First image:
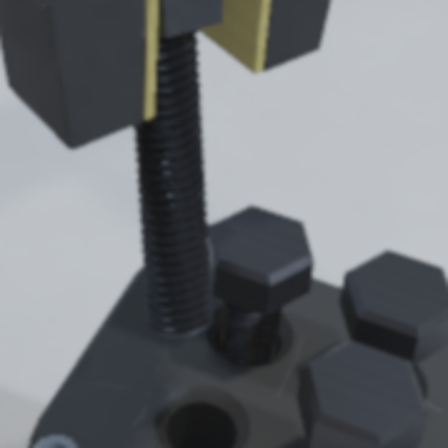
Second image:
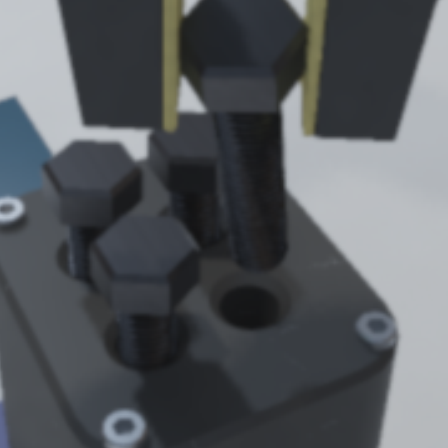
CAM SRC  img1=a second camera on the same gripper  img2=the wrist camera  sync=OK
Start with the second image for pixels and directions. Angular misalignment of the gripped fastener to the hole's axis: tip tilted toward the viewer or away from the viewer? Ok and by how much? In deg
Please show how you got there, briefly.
If it were straight, the gripped fastener would be seen about 47° from end-on
It's seen about 31° from end-on
Its rear end leans 47 - 31 = 16° toward the viewer, so its tip points away from the viewer
So: Away, 16 degrees
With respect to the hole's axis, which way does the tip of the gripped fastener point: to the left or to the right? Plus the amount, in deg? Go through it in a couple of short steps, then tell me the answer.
Tip at (259,248)
30 mm back along its center line: (247,109)
If it were straight, that would be at (271,59)
The difference has a component of 20.4 px to the left
At about 8.81 px/mm, that's 20.4 / 8.81 = 2.3 mm
Its rear end leans asin(2.3 / 30) = 4° that way, so its tip points to the right
So: Right, 4 degrees
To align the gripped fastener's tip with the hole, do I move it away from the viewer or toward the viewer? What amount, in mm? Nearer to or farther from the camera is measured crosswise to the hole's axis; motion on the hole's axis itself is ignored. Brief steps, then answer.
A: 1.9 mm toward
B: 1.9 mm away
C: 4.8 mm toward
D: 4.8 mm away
The second image: tip at (259,248), hole at (250,299)
The first image: tip at (180,320), hole at (202,424)
Let g be the gap along the axis, d the offset away from the second image's camera, and s the offset to the right in the second image
s ≈ 0.8 mm
In the second image it looks 6.7 mm out along the axis: 0.7 g + 0.72 d = 6.7
In the first image it looks 11.3 mm out along the axis: 0.6 g - 0.62 d - 0.51 s = 11.3
Solving: g = 14.5 mm, d = -4.8 mm
So: D
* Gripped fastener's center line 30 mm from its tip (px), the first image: (165,84)
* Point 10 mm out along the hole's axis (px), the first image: (206,371)
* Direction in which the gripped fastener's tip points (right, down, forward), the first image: [0.06, 0.94, 0.33]
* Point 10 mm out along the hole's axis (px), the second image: (253,248)
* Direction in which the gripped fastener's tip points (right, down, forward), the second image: [0.06, 0.62, 0.78]
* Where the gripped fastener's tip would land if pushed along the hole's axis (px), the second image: (253,325)
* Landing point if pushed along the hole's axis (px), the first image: (175,399)
